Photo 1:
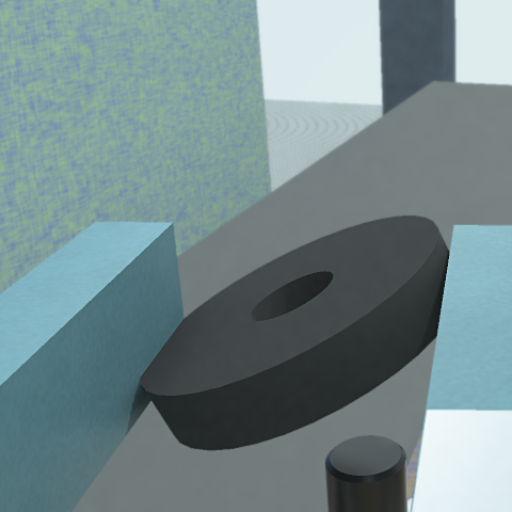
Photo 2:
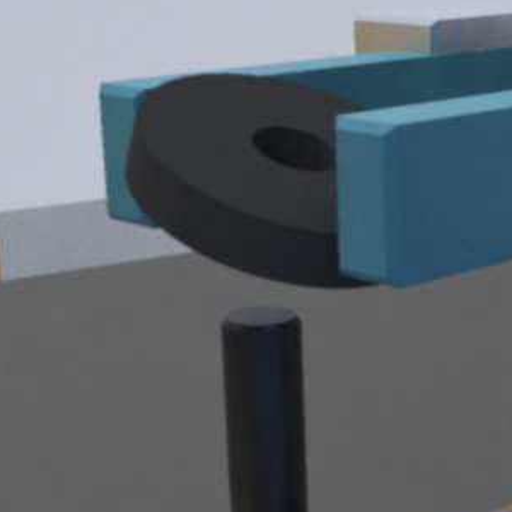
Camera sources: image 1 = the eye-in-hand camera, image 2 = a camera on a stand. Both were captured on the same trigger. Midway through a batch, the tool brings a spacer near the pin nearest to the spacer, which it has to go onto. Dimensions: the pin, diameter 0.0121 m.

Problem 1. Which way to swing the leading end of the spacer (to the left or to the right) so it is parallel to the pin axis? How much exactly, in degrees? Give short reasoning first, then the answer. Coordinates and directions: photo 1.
Leading end at x=320, y=346
10 mm back along its center line: x=288, y=288
If it were straight, that would be at x=316, y=282
The difference has a component of 28.9 px to the left
At about 7.33 px/mm, that's 28.9 / 7.33 = 3.9 mm
Its tail end leans asin(3.9 / 10) = 23° that way, so its leading end points to the right
=> Left, 23°
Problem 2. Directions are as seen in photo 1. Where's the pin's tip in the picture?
x=365, y=454
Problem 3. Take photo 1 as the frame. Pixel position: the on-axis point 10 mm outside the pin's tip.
x=363, y=396
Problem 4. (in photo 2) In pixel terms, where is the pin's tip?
x=260, y=315
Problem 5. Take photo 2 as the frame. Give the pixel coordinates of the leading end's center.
x=281, y=201
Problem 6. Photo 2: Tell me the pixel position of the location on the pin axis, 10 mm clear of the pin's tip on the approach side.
x=257, y=250
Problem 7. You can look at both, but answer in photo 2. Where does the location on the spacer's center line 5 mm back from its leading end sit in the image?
x=289, y=172
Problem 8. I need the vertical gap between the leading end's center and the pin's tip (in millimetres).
18.0 mm
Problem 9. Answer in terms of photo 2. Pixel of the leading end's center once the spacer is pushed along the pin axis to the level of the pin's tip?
x=286, y=322
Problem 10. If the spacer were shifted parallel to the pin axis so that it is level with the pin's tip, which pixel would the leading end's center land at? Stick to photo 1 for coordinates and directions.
x=327, y=454
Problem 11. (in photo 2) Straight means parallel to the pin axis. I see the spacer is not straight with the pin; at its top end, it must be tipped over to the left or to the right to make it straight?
It must be tipped to the left.
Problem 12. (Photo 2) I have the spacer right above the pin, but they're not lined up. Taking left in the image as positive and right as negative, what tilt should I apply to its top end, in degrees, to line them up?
15°
